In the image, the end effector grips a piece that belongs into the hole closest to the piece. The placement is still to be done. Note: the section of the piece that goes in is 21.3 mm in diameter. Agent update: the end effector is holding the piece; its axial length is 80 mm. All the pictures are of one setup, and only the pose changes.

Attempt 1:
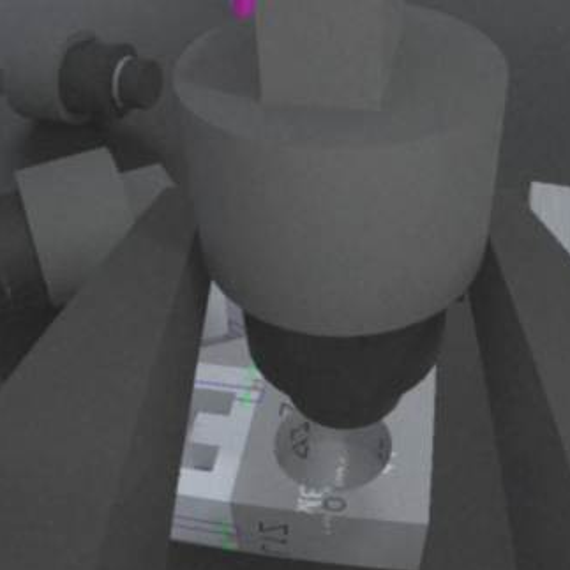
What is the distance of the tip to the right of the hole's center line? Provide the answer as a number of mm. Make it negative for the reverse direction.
2
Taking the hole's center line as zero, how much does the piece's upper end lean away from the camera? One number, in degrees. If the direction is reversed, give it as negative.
-4
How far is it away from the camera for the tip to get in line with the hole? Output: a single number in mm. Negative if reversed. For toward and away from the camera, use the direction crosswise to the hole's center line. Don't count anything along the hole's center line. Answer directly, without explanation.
3
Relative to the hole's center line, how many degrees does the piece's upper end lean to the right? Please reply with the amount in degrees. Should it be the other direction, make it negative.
-1
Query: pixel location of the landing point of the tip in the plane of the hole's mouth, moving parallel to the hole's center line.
(343, 457)

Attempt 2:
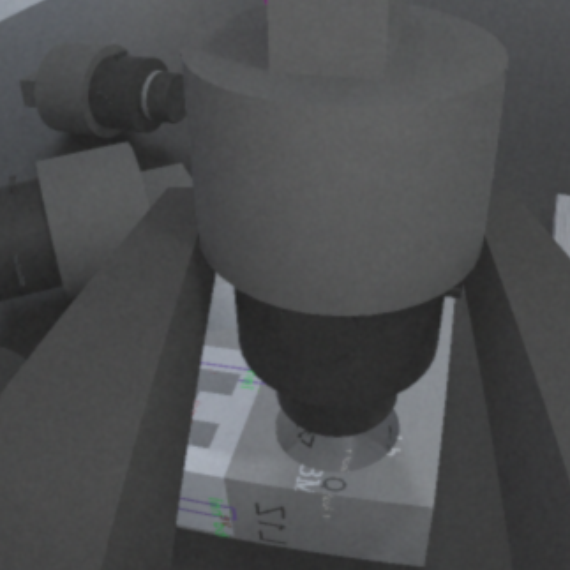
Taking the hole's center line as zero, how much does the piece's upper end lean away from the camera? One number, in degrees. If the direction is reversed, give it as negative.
-3
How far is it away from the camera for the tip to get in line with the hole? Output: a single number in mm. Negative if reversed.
6
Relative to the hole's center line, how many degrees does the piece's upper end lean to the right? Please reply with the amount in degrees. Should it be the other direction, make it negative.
1
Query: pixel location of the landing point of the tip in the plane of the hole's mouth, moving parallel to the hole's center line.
(337, 448)

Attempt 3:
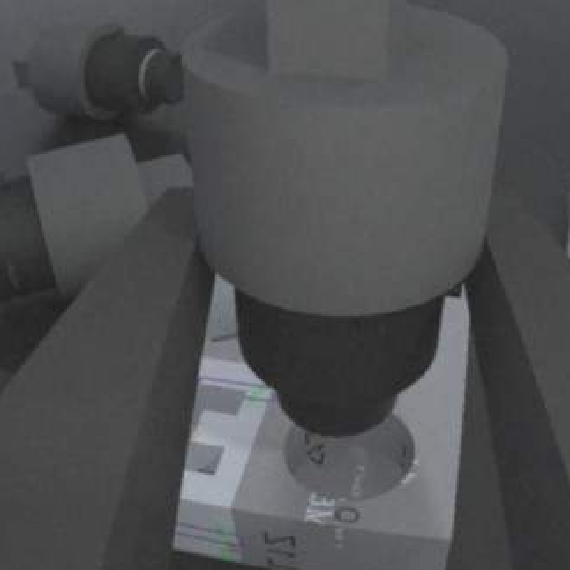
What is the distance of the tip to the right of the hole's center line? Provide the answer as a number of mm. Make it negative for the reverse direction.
-2
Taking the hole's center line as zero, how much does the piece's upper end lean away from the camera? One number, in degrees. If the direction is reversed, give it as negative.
0
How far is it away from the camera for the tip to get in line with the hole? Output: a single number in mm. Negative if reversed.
-3
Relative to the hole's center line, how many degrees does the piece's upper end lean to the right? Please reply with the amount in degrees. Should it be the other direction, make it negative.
2
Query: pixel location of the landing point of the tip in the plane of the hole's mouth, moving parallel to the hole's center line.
(337, 437)

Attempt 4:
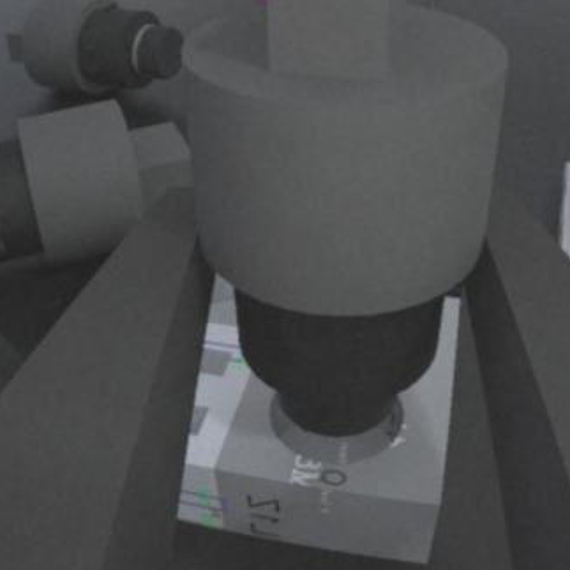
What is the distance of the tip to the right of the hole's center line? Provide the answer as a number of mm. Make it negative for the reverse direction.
0
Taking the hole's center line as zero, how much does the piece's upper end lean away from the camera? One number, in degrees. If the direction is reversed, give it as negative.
0
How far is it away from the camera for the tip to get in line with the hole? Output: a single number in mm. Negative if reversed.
0
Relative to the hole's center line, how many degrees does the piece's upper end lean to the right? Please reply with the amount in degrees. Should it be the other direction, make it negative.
0
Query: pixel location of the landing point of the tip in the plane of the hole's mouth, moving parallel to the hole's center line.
(336, 411)

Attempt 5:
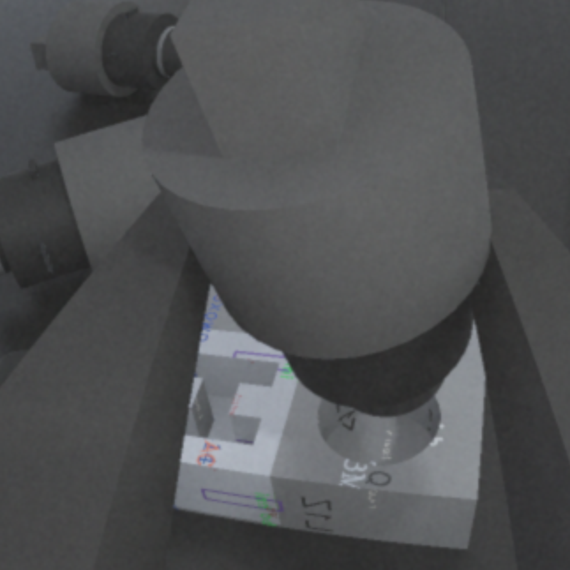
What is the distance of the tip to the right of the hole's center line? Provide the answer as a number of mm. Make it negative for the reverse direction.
2
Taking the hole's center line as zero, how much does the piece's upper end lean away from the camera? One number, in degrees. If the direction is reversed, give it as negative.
-9
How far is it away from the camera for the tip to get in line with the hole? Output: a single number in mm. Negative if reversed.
0
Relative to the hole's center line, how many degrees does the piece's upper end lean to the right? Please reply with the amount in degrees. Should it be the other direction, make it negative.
-10
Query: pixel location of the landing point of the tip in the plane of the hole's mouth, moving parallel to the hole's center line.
(390, 413)

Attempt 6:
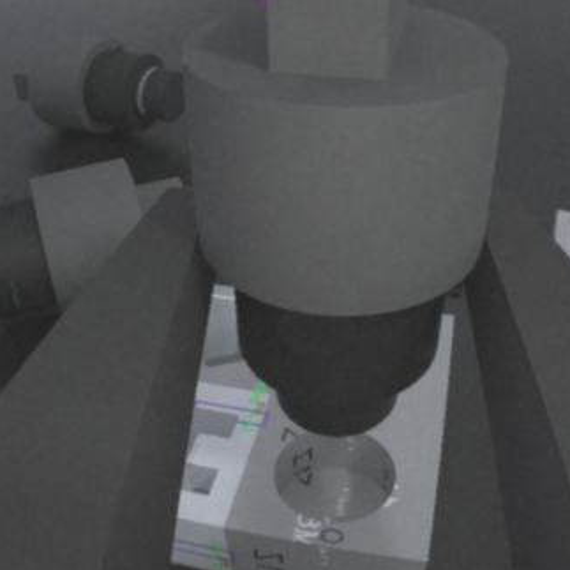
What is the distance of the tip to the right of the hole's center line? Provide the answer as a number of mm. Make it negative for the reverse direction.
0
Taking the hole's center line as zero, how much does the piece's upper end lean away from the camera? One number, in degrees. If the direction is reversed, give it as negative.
0
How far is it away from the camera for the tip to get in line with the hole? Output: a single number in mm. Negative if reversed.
0
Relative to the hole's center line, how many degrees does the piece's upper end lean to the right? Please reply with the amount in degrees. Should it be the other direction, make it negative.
0
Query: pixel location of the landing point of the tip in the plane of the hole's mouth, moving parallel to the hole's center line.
(334, 472)

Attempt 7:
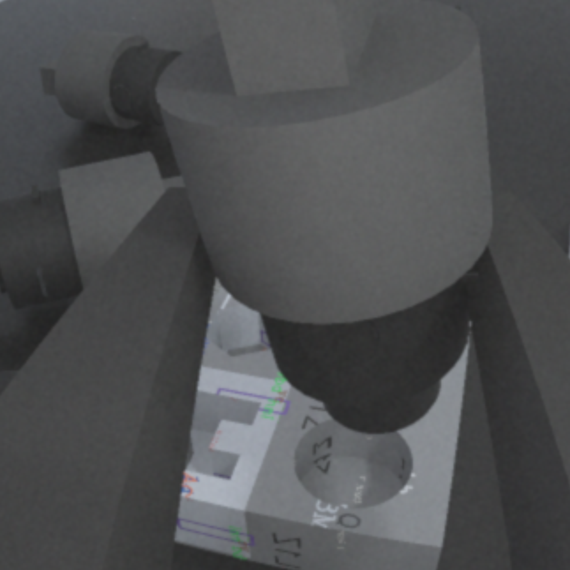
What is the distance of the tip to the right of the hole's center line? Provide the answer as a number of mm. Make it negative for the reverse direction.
4
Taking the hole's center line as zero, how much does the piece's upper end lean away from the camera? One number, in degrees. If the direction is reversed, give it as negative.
-2
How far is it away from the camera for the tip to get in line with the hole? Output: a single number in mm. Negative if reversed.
3
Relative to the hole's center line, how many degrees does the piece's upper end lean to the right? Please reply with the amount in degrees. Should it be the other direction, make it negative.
-11
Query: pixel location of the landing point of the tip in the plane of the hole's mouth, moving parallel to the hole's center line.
(373, 473)

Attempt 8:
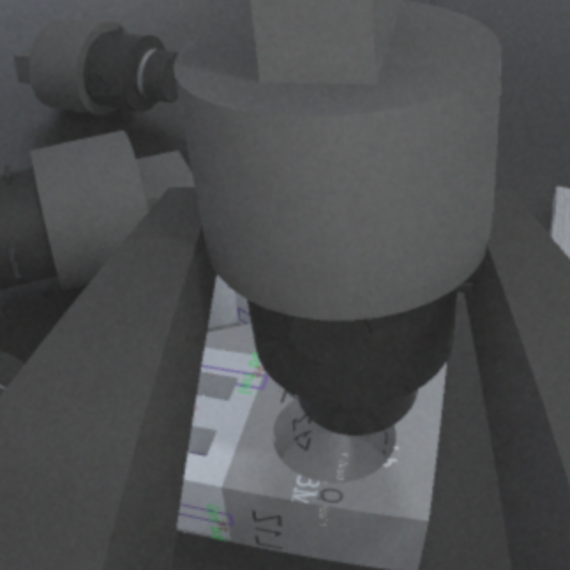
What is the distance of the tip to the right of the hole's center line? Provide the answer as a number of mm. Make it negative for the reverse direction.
4
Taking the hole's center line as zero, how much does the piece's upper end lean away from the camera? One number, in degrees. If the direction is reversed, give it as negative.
-1
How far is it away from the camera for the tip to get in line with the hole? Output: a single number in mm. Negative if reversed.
4
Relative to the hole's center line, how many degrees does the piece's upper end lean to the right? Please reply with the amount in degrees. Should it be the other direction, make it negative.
-4
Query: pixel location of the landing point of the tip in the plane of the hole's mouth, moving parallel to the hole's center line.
(354, 449)
